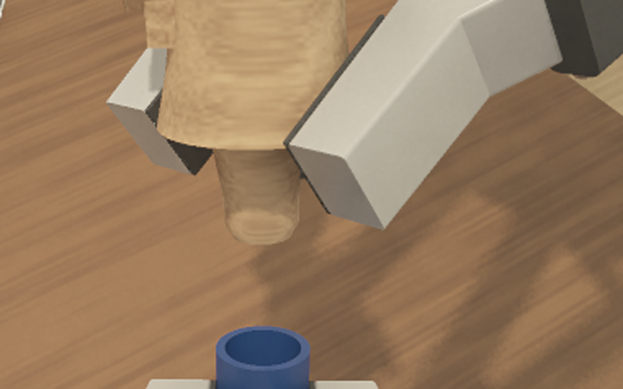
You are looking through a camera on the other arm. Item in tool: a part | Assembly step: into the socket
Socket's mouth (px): (263, 347)
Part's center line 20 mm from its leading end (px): (258, 104)
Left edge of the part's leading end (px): (232, 235)
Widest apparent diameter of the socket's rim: 76 px
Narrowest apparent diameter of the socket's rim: 36 px
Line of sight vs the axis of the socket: 62°
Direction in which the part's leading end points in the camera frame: [0.02, 0.91, 0.41]
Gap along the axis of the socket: 16.9 mm
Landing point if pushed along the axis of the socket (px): (261, 332)

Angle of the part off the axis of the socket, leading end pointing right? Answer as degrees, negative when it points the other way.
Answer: +2

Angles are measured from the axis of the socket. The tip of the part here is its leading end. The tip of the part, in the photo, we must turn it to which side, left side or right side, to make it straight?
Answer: left

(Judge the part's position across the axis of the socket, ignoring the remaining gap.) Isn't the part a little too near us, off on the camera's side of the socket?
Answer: No

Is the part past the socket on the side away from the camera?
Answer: Yes

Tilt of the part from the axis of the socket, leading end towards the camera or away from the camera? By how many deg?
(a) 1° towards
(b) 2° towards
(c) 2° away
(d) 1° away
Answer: b

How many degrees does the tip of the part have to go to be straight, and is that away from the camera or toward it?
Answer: 2°, away from the camera

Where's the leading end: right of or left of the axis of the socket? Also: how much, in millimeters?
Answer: 0.3 mm left
